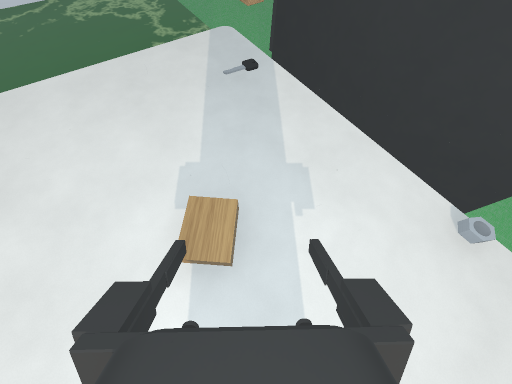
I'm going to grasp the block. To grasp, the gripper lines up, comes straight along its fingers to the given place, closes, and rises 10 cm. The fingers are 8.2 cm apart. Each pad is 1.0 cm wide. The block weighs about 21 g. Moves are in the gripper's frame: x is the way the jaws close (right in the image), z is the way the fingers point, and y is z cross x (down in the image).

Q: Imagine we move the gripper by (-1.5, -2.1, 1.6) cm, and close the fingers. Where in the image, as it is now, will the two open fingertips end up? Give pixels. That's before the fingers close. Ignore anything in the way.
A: (168, 206) and (284, 207)

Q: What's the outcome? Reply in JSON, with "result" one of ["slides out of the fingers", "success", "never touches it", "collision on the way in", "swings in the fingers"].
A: {"result": "never touches it"}
